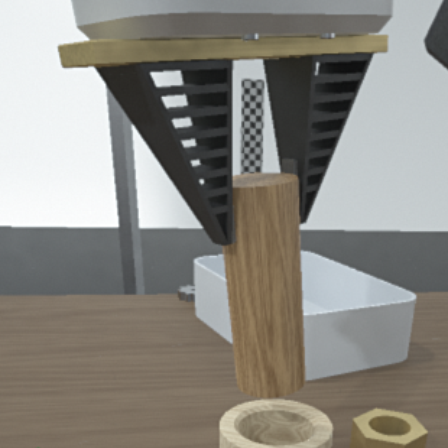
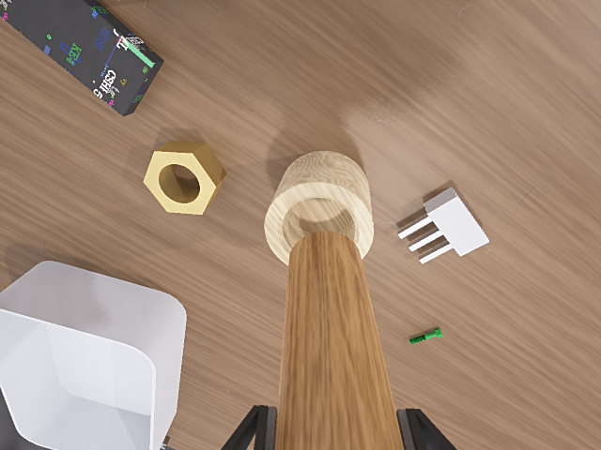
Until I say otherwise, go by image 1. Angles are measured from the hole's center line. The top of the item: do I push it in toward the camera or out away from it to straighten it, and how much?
Out away from the camera, 4 degrees
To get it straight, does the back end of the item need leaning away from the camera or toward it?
Away from the camera
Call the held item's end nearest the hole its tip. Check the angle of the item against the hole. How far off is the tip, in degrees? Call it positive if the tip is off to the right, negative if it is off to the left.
+5°
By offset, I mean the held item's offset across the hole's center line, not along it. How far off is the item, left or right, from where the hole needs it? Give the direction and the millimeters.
3.0 mm left
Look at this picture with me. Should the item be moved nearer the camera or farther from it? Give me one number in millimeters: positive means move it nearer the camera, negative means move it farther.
-4.2 mm
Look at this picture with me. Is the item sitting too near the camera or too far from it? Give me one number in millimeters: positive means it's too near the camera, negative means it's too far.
+4.2 mm
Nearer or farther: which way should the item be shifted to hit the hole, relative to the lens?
Farther
